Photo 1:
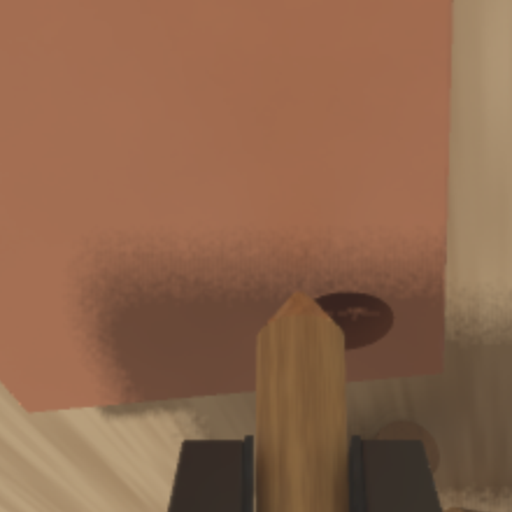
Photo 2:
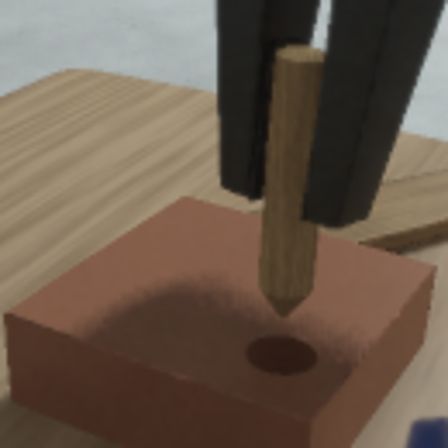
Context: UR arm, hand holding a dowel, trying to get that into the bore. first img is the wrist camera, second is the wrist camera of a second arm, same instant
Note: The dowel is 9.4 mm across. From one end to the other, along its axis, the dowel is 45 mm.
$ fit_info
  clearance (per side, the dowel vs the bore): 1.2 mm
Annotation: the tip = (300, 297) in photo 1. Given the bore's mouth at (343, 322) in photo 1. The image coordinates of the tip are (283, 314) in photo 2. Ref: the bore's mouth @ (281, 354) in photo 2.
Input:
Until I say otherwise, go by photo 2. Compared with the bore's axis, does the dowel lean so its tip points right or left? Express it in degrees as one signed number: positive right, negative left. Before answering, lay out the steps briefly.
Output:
Tip at (283, 314)
30 mm back along its center line: (297, 147)
If it were straight, that would be at (299, 147)
The difference has a component of 1.7 px left
At about 6.41 px/mm, that's 1.7 / 6.41 = 0.3 mm
Its rear end leans asin(0.3 / 30) = 1° that way, so its tip points right
Final answer: 1
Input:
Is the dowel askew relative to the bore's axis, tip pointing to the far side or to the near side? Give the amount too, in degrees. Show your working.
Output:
If it were straight, the dowel would be seen about 60° from end-on
It's seen about 61° from end-on
Its rear end leans 61 - 60 = 1° to the far side, so its tip points to the near side
Final answer: Near side, 1 deg
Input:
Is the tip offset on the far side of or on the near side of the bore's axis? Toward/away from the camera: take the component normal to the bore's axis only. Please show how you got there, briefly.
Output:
Photo 2: tip at (283, 314), bore at (281, 354)
Photo 1: tip at (300, 297), bore at (343, 322)
Let g be the gap along the axis, d the offset away from photo 2's camera, and s the offset to the right in photo 2
s ≈ -0.3 mm
In photo 2 it looks 6.8 mm out along the axis: 0.85 g + 0.53 d = 6.8
In photo 1 it looks -3.0 mm out along the axis: 0.82 g - 0.5 d - 0.26 s = -3.0
Solving: g = 2.1 mm, d = 9.5 mm
Final answer: Far side
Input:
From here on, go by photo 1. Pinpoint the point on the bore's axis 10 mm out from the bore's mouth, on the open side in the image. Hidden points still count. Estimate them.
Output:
(346, 396)
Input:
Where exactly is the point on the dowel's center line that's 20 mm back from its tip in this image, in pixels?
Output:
(301, 462)
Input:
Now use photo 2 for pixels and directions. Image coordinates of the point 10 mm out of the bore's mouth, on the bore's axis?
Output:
(286, 300)
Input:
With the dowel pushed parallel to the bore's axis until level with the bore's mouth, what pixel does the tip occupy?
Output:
(282, 324)
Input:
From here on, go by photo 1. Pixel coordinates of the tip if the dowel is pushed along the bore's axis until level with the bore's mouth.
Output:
(299, 281)
